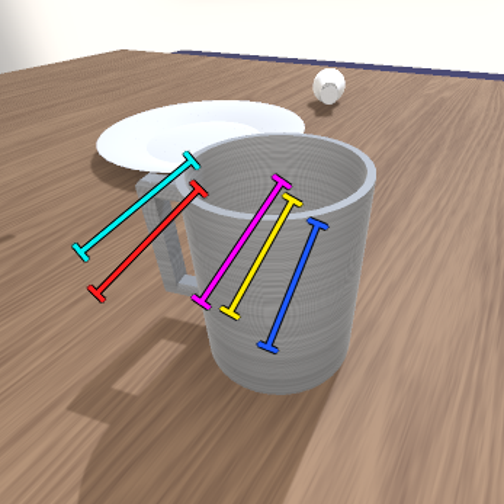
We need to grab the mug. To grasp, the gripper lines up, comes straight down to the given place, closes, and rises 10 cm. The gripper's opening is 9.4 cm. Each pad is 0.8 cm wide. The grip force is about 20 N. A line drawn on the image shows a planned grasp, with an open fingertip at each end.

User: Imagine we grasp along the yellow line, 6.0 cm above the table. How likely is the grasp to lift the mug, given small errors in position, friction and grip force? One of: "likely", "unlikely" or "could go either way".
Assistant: likely
